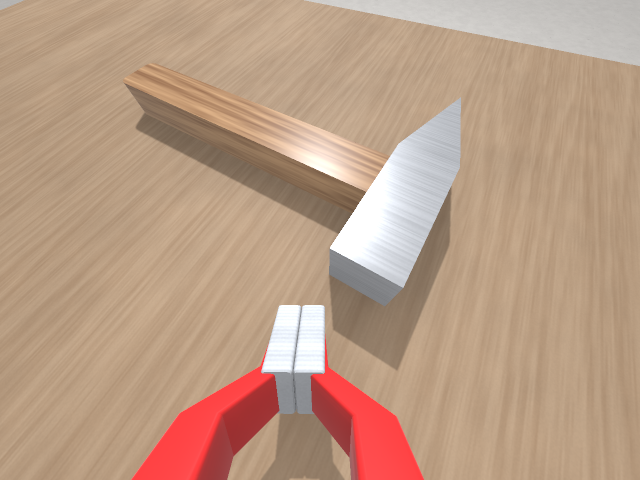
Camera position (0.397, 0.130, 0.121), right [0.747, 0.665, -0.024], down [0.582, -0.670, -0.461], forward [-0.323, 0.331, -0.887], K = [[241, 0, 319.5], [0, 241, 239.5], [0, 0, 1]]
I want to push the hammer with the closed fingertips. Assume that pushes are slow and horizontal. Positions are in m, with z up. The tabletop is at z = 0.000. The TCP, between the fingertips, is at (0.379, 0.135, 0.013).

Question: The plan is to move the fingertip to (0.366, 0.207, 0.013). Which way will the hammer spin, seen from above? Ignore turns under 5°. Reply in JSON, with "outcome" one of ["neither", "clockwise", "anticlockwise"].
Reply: {"outcome": "neither"}

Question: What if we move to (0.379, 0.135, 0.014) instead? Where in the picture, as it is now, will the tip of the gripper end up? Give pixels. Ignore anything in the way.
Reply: (302, 323)

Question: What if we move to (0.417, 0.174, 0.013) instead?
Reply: (428, 315)
